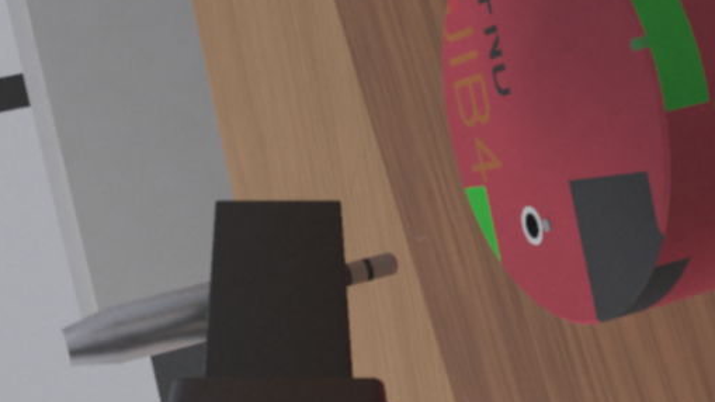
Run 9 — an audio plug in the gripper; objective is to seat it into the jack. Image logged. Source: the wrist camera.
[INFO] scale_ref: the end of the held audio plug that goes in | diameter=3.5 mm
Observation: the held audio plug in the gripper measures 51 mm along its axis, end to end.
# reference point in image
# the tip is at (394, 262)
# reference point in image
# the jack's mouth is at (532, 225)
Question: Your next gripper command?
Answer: It's lined up and straight, so push it straight in.

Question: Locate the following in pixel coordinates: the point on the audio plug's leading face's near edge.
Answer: (397, 261)

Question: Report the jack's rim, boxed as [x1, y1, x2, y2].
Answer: [525, 212, 539, 238]

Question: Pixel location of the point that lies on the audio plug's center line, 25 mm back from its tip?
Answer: (238, 303)

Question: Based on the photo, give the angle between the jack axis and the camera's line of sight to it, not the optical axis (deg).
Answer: 62

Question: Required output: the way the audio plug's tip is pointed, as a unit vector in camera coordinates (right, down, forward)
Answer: [0.93, -0.24, 0.27]

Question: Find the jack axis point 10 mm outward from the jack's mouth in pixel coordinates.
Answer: (475, 240)

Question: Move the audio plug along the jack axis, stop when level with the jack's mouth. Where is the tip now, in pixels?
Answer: (534, 226)

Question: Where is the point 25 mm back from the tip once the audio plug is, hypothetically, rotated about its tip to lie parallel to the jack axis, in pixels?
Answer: (238, 303)

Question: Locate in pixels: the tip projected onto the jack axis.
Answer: (393, 261)
